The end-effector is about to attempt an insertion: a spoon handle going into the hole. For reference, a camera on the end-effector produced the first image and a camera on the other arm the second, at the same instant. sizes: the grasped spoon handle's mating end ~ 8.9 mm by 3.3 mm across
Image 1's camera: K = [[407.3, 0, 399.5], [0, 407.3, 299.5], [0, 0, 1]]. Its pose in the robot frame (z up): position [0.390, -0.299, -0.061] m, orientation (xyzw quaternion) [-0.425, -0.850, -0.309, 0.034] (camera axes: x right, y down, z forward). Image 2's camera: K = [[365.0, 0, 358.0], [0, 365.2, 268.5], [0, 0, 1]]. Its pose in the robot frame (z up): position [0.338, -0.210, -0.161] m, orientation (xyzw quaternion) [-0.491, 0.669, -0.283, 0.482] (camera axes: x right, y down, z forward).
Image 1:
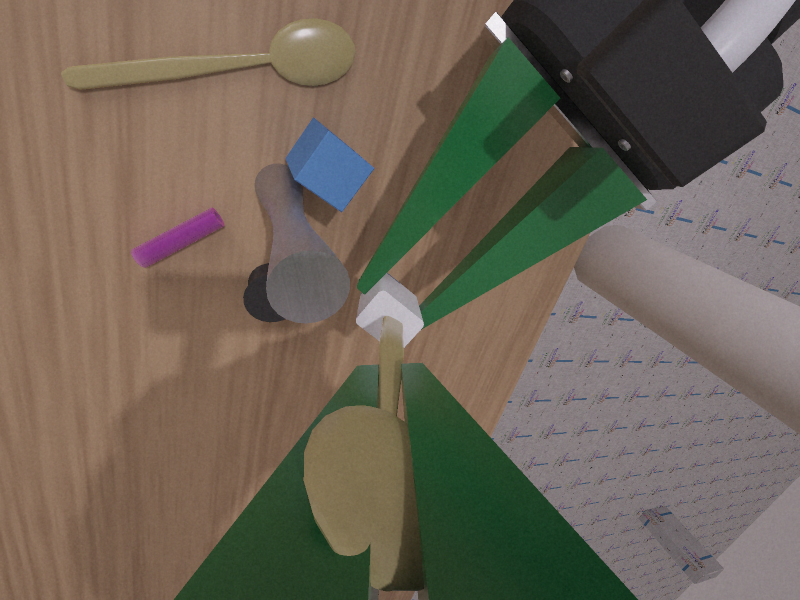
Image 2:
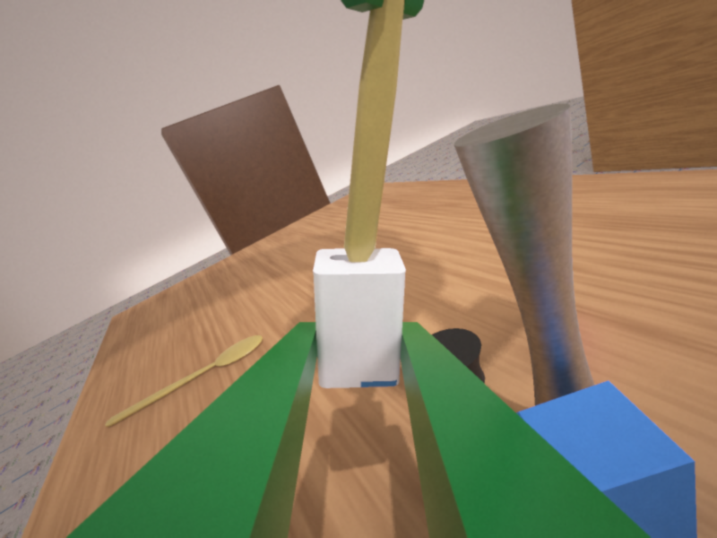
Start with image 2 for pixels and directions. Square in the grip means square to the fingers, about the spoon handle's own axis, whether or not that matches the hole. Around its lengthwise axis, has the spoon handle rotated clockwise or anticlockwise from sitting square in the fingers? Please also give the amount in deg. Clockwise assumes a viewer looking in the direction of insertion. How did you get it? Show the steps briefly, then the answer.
Across its leading end, its midline runs from (349, 260) to (367, 260)
Square in the fingers, that would run from (351, 262) to (364, 258)
So it's rolled about 29° clockwise
=> 29° clockwise
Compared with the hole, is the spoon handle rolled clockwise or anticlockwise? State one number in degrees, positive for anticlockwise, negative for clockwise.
13
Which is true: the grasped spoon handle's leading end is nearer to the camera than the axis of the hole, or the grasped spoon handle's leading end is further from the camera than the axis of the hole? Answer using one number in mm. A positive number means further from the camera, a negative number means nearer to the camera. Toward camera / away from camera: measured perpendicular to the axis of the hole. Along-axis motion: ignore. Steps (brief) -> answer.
Image 2: leading end at (358, 260), hole at (347, 257)
Image 1: leading end at (393, 320), hole at (392, 330)
Let g be the gap along the axis, d the offset away from image 2's camera, and s the offset to the right in image 2
s ≈ 3.0 mm
In image 2 it looks -0.9 mm out along the axis: 0.94 g + 0.35 d - 0.01 s = -0.9
In image 1 it looks 0.4 mm across the axis (right is positive): -0.7 d - 0.71 s = 0.4
Solving: g = 0.4 mm, d = -3.6 mm
=> -3.6
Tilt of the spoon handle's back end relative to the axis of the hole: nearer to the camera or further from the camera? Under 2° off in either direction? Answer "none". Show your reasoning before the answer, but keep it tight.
Leading end at (358, 260)
50 mm back along its center line: (381, 55)
If it were straight, that would be at (358, 55)
The difference has a component of 2.2 px nearer to the camera
At about 0.73 px/mm, that's 2.2 / 0.73 = 3.0 mm
Its back end leans asin(3.0 / 50) = 3° that way, so its leading end points further from the camera
=> nearer
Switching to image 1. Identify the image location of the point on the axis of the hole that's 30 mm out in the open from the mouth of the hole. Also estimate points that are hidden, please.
(394, 361)
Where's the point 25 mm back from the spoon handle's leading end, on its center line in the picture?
(392, 336)
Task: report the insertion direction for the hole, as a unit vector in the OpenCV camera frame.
[-0.04, -0.30, 0.95]
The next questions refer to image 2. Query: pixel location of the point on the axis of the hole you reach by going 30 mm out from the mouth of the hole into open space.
(346, 148)
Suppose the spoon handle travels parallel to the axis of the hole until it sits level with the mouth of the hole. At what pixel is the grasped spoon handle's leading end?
(358, 262)
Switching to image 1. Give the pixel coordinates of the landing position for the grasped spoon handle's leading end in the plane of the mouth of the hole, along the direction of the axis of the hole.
(392, 320)
